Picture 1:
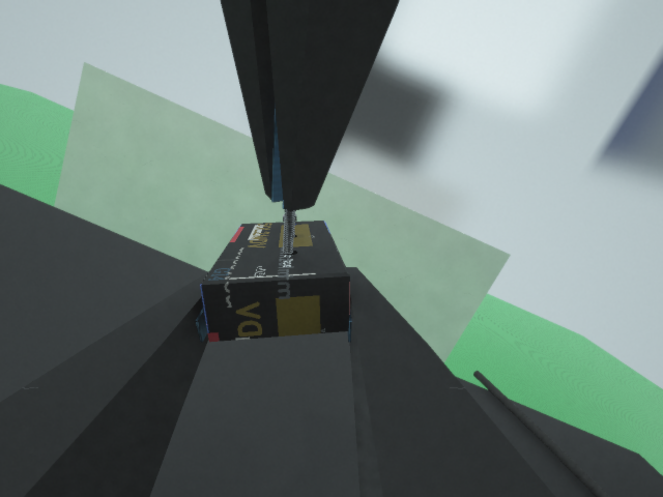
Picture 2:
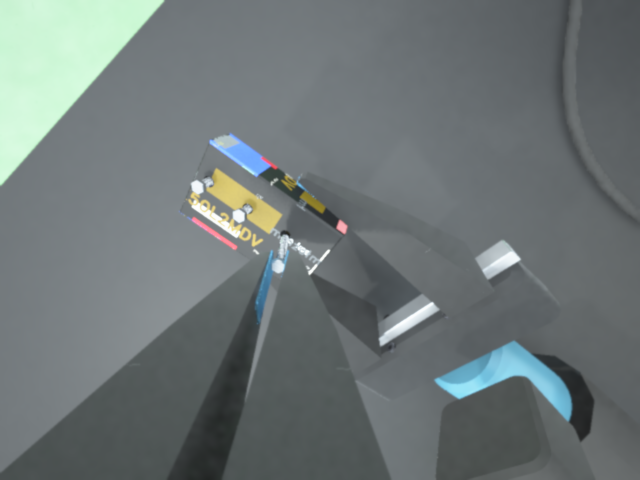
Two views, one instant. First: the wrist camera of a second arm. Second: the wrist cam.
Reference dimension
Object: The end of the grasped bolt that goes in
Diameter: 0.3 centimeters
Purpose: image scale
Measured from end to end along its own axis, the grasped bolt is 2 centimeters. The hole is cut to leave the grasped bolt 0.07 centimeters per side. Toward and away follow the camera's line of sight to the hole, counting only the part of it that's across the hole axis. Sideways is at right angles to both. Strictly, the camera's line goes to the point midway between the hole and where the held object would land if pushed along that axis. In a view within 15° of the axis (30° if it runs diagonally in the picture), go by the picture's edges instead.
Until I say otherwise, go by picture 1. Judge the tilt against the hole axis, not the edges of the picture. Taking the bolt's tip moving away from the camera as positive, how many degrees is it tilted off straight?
10°

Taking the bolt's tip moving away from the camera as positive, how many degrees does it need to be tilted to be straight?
-10°

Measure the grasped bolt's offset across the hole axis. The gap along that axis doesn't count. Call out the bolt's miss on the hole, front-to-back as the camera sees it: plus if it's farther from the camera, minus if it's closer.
-1 mm

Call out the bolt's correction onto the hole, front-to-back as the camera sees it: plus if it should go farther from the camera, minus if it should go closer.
+1 mm

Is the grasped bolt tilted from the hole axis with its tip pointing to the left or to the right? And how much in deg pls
6° left

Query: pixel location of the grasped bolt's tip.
[287, 252]

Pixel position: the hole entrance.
[290, 252]

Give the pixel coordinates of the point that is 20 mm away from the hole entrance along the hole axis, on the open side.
[286, 182]

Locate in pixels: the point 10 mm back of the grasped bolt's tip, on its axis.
[289, 219]

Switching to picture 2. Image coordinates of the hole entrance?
[285, 235]

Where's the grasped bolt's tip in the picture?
[285, 238]

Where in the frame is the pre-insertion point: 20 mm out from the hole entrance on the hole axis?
[266, 262]

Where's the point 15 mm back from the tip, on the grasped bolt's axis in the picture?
[280, 258]

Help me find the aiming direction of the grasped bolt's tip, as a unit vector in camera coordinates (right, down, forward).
[0.02, -0.47, 0.88]

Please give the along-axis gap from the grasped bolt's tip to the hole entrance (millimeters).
0

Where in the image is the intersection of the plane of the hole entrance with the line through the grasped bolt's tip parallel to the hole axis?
[285, 237]

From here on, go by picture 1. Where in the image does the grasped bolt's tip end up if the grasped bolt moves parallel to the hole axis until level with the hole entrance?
[287, 253]
